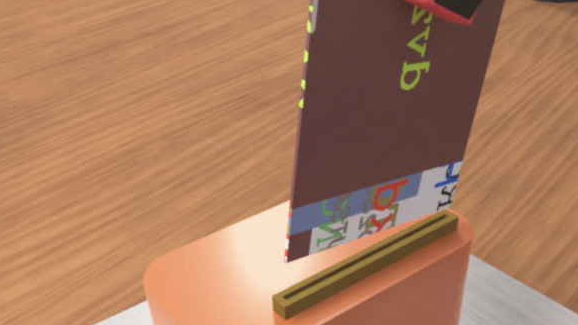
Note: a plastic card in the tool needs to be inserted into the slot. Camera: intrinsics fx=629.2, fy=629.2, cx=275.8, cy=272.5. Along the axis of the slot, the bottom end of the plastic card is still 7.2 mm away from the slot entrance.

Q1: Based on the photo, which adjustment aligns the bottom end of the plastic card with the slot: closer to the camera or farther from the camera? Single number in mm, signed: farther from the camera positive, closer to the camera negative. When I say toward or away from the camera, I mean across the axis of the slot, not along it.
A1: 1.3

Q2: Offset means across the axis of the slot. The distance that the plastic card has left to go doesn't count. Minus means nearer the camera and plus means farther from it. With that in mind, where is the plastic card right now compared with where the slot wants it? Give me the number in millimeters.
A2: -1.3 mm

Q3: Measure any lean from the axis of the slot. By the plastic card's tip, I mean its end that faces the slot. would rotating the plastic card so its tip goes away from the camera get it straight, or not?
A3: yes

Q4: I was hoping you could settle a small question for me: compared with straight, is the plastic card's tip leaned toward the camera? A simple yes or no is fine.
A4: Yes

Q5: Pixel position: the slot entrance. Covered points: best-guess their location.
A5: (371, 253)

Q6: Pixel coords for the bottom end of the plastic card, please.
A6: (374, 232)

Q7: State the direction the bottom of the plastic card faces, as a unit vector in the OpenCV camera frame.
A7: [-0.08, 0.82, 0.57]

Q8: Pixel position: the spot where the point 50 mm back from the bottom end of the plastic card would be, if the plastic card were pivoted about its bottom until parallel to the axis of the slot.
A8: (383, 16)

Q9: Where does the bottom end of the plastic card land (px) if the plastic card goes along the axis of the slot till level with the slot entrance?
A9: (373, 256)
